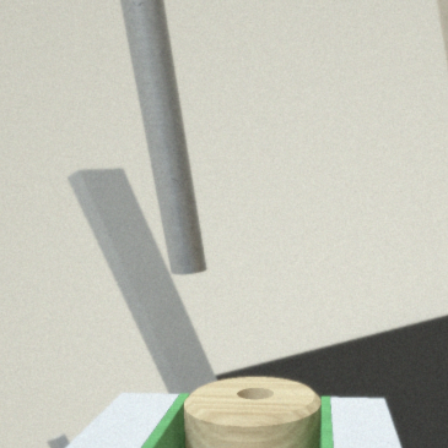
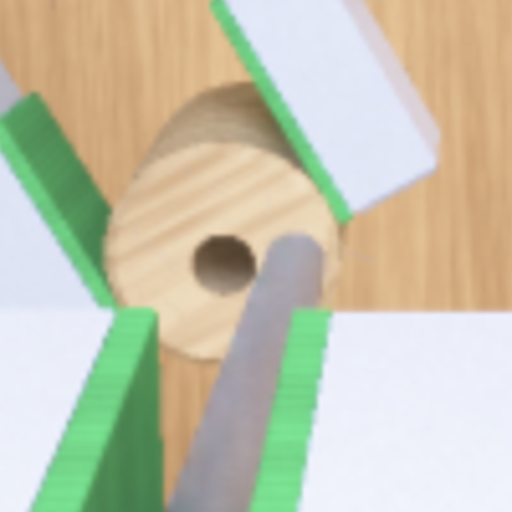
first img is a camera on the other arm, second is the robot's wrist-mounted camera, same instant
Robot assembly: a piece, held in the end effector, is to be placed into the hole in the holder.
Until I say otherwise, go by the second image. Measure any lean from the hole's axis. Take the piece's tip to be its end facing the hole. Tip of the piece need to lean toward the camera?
Yes
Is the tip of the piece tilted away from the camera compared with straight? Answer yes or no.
yes
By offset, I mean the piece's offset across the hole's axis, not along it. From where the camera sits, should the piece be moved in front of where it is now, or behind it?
behind
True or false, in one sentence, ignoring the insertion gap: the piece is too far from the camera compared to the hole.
False, it is not too far from the camera.
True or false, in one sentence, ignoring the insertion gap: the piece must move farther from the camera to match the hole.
True, it must move farther from the camera.
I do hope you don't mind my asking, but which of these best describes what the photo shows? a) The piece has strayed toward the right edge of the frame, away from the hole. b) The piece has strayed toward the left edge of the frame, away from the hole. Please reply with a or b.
a
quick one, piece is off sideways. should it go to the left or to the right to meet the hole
to the left
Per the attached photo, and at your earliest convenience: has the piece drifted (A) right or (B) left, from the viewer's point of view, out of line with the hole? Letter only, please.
A
